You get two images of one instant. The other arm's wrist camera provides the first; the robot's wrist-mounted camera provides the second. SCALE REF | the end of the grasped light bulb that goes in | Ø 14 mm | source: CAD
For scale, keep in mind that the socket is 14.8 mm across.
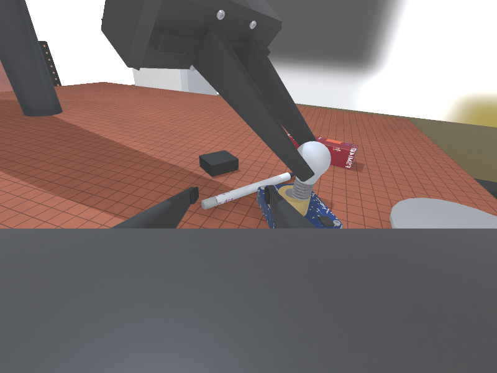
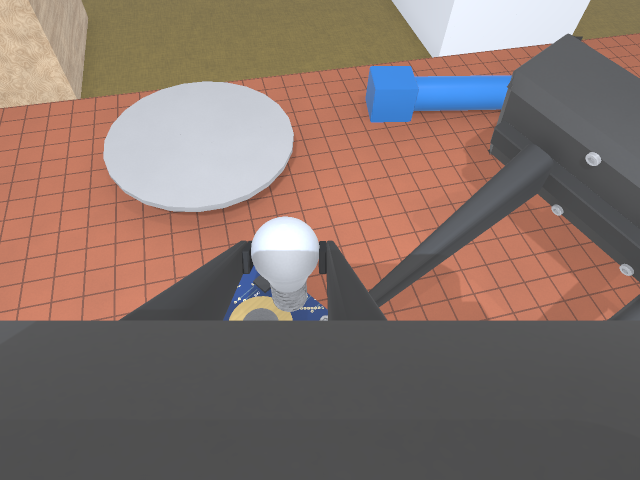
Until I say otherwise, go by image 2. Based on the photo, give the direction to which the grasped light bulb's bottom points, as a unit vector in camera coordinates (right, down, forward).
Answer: [0.00, 0.66, 0.76]
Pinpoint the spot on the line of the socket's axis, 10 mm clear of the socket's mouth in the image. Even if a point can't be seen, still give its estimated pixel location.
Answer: (258, 313)
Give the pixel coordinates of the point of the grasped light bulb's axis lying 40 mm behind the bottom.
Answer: (283, 229)
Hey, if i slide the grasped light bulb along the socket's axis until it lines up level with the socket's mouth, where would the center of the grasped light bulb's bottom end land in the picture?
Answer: (290, 306)
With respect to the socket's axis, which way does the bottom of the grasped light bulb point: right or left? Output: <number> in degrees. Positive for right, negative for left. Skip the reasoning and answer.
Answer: 1
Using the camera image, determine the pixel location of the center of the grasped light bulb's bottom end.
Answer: (289, 297)
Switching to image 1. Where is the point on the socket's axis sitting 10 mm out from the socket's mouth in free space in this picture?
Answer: (296, 182)
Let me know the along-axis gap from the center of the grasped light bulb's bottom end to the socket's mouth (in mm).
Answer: 7 mm
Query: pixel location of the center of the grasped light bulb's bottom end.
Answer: (300, 195)
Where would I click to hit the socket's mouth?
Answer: (294, 193)
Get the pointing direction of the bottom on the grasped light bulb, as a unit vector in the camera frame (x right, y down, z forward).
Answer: [-0.15, 0.84, 0.52]
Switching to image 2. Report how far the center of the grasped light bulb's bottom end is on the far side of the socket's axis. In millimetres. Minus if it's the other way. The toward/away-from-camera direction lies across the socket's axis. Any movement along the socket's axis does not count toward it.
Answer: 7
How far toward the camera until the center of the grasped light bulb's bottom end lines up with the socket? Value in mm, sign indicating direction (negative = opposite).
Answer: 7
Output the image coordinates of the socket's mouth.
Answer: (260, 324)
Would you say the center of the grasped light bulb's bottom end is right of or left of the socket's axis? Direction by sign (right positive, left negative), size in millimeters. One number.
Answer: 13
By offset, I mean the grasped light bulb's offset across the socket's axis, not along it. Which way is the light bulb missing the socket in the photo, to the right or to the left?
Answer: It's missing it to the right.
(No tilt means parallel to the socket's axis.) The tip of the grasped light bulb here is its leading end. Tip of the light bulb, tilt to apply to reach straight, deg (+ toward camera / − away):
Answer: -5°
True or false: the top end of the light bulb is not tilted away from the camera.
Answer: False
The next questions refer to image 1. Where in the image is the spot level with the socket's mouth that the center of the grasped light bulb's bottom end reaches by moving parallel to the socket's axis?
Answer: (298, 203)
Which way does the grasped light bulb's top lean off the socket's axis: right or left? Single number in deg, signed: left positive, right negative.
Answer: -6
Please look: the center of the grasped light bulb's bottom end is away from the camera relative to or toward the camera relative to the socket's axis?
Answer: Toward
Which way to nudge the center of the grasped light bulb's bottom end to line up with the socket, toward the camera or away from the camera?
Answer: Away
